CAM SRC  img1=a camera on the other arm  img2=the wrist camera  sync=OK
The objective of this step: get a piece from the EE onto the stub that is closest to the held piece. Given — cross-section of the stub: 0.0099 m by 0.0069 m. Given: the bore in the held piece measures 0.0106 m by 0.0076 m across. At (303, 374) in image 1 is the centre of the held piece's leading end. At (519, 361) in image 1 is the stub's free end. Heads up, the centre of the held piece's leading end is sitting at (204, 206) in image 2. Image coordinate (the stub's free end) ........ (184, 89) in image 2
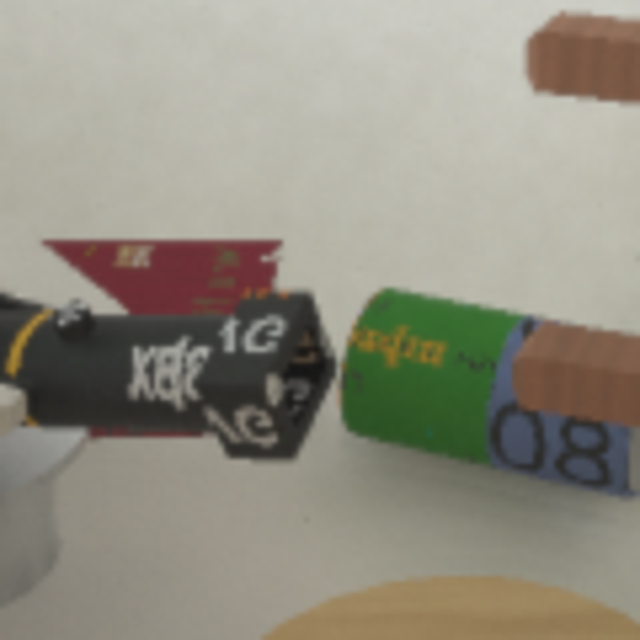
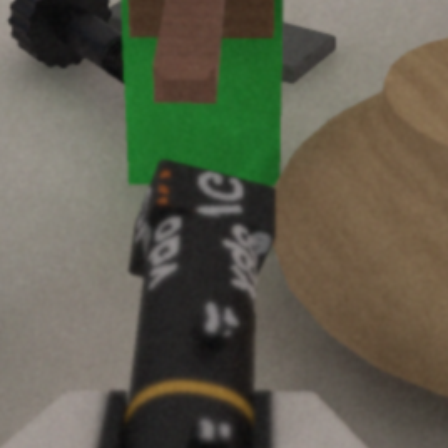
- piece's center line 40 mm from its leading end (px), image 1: (20, 369)
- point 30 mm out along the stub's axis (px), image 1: (288, 323)
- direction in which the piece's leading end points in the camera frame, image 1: [0.97, -0.02, -0.25]
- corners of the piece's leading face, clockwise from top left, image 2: (160, 155), (278, 186), (246, 254), (133, 226)
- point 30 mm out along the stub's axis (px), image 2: (169, 197)
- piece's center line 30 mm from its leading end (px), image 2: (191, 386)
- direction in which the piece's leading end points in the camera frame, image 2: [-0.01, -0.53, 0.85]
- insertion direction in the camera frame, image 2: [-0.02, -0.39, 0.92]
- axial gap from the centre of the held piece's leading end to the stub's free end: 2.60 cm
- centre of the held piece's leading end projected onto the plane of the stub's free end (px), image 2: (212, 112)
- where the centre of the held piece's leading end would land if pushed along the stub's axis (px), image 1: (507, 409)

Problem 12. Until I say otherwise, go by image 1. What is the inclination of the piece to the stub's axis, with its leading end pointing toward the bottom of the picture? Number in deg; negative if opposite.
-8

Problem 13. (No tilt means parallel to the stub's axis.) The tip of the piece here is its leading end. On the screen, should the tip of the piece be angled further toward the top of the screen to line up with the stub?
No

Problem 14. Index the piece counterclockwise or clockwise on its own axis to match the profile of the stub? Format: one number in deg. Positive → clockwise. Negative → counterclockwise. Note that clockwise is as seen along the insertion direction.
-18

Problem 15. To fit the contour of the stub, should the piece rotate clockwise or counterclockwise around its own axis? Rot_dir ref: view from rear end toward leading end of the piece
counterclockwise

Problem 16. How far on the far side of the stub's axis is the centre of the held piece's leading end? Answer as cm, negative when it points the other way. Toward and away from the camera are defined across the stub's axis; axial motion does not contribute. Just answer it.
-0.19

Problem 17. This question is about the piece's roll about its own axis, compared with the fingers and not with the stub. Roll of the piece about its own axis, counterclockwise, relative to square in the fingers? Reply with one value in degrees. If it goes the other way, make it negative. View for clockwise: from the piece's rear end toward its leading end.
-18

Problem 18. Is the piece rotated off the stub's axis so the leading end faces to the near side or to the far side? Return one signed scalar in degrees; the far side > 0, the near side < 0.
-4

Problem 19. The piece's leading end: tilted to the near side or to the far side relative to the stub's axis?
near side
